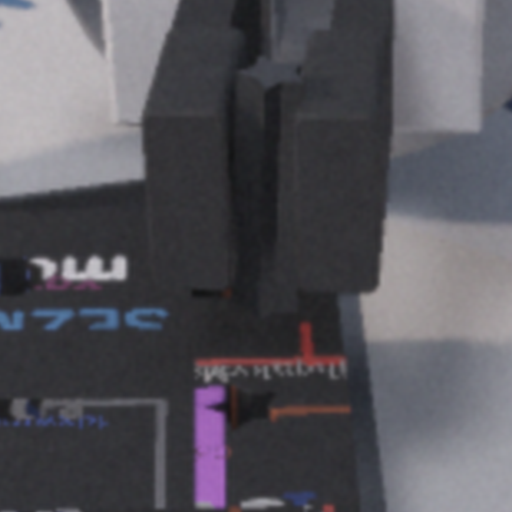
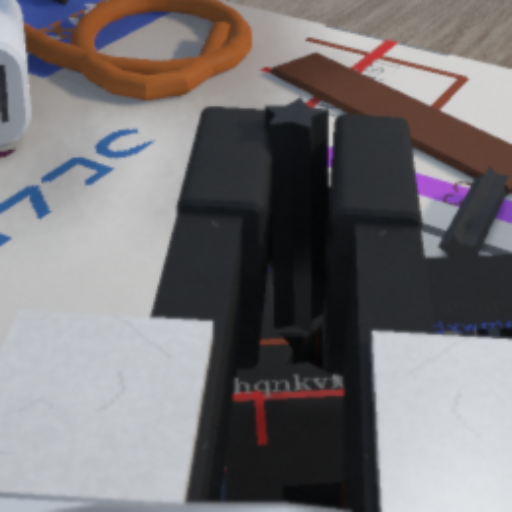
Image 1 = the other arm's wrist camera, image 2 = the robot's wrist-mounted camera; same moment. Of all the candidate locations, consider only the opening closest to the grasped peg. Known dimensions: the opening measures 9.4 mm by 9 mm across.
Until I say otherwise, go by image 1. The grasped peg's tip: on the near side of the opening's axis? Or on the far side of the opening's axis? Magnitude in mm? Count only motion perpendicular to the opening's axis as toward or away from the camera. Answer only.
6 mm to the far side

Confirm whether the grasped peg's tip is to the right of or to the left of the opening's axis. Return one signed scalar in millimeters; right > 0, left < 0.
+3

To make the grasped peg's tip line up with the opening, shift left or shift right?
Left

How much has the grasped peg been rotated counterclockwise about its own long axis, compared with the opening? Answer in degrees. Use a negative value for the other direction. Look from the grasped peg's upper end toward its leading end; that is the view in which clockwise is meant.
+3

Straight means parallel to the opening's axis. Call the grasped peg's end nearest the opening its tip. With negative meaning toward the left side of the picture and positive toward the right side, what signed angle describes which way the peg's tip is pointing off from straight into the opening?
-2°

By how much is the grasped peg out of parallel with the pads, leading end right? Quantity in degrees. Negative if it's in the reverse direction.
-3
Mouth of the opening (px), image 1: (244, 404)
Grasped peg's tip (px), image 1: (266, 301)
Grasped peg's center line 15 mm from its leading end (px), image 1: (270, 188)
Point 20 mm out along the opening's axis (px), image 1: (242, 257)
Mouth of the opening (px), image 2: (312, 347)
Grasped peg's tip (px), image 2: (297, 314)
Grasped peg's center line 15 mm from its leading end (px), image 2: (296, 216)
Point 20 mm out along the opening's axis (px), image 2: (316, 226)
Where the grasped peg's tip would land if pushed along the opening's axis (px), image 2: (295, 377)
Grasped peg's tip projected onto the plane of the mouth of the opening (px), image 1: (267, 376)
